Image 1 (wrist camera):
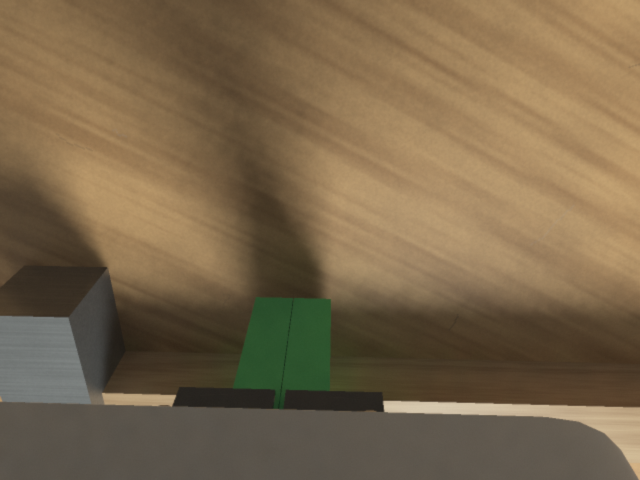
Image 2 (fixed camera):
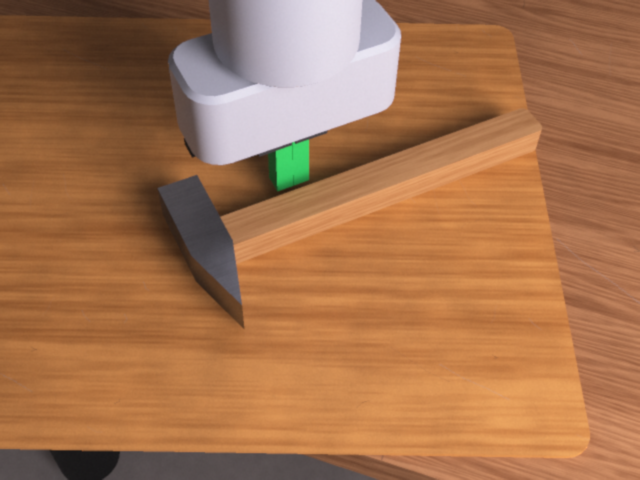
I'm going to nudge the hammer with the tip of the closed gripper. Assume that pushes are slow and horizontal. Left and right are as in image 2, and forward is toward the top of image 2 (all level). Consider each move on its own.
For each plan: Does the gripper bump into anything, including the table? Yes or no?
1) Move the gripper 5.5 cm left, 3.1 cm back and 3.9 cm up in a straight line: No
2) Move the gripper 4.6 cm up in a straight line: No
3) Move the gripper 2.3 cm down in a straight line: Yes
